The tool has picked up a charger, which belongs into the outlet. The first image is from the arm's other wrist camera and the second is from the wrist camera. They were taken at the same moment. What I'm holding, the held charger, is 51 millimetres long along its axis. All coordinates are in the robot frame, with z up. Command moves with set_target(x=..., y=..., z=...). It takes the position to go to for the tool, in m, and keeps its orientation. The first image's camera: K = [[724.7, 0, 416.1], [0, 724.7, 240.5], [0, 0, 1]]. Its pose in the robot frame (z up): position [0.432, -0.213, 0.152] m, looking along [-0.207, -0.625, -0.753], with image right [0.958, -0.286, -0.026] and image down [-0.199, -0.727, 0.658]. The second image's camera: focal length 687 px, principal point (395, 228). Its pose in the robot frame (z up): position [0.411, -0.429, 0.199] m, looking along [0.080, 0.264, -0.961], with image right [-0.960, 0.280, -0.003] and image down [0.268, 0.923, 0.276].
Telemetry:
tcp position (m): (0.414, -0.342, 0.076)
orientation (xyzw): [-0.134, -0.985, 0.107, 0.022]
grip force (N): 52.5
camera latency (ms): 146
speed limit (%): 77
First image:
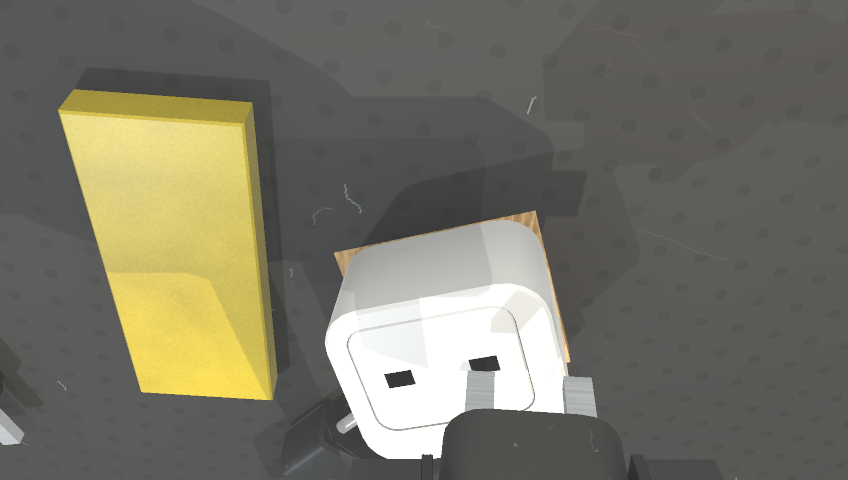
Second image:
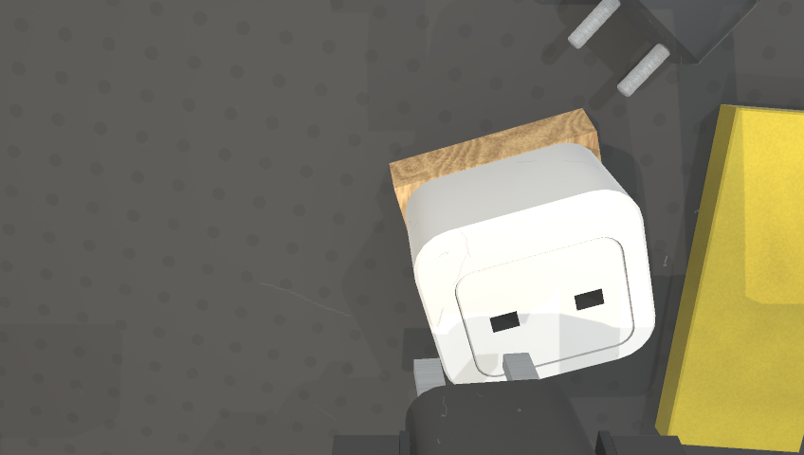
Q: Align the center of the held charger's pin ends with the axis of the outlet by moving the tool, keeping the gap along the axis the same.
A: set_target(x=0.392, y=-0.344, z=0.076)
